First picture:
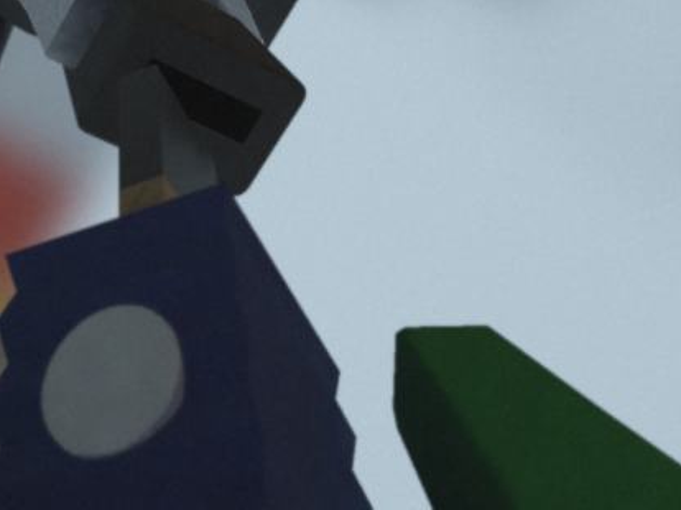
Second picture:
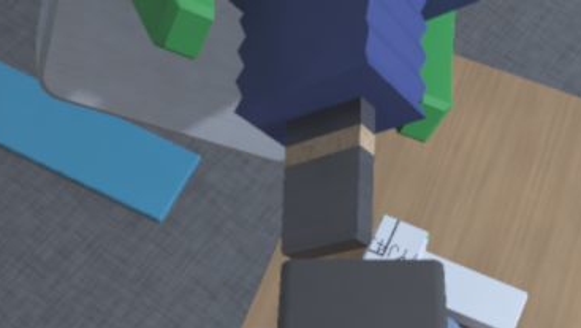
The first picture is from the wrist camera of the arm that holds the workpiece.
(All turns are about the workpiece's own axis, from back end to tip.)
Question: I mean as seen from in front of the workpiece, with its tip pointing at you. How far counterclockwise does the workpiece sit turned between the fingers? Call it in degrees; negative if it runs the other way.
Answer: -24.4
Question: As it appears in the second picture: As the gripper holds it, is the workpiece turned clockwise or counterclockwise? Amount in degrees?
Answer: 24.4 deg clockwise
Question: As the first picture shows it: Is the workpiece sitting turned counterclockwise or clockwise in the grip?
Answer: counterclockwise
